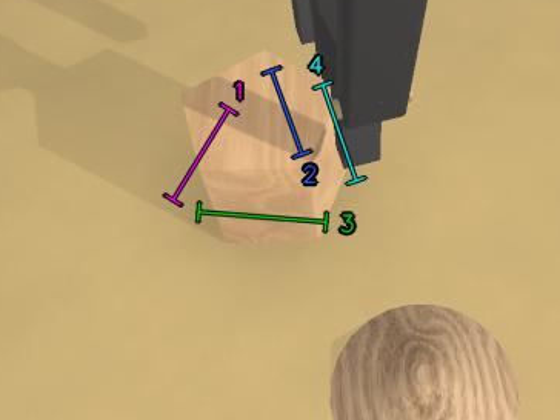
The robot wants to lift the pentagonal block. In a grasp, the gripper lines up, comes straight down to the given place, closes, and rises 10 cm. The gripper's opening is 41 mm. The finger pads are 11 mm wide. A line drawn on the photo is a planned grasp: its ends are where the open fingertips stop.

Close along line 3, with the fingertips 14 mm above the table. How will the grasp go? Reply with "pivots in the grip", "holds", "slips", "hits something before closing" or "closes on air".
holds
